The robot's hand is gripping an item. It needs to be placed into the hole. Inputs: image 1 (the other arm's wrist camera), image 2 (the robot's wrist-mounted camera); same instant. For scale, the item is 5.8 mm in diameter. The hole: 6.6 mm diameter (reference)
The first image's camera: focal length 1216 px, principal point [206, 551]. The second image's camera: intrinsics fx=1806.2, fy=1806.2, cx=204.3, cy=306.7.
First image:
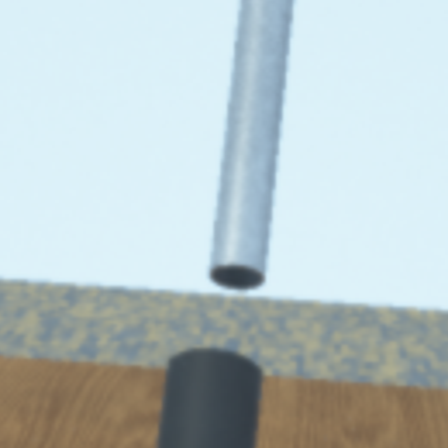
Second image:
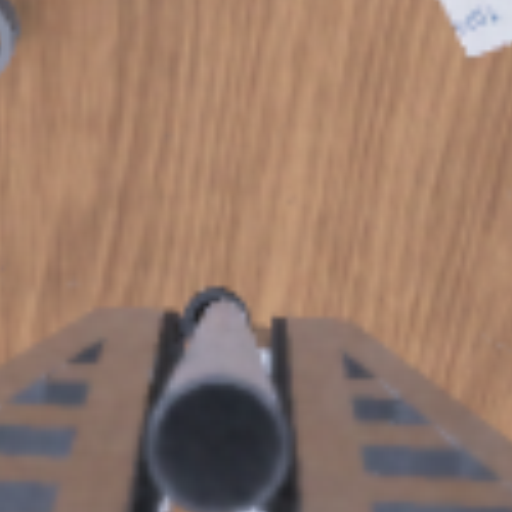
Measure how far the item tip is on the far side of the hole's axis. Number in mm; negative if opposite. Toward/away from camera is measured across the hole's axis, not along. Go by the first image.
+1
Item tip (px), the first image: [236, 277]
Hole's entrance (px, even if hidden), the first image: [215, 366]
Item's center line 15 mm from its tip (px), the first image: [251, 145]
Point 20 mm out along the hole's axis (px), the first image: [237, 185]
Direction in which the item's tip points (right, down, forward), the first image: [-0.11, 0.97, -0.23]
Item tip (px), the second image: [224, 322]
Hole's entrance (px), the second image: [216, 323]
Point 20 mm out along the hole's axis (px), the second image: [216, 327]
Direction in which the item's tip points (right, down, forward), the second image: [0.01, -0.02, 1.00]
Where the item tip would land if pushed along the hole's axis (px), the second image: [224, 320]
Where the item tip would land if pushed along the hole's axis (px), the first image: [226, 369]

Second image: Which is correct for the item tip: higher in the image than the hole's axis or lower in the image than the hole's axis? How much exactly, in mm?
0 mm
